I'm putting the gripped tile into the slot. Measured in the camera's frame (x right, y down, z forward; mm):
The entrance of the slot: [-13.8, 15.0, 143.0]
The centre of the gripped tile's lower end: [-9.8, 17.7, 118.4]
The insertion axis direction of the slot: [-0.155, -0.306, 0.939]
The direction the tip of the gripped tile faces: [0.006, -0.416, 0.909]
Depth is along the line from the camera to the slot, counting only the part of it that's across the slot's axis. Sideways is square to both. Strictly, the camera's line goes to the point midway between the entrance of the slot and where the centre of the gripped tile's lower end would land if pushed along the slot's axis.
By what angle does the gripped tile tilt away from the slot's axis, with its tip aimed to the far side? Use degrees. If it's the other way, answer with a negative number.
-5.4
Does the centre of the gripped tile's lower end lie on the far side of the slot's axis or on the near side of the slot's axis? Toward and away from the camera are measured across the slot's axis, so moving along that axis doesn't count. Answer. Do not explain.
Near side
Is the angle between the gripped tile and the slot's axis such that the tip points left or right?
Right
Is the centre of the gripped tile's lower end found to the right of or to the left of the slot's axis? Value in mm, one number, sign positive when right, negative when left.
1
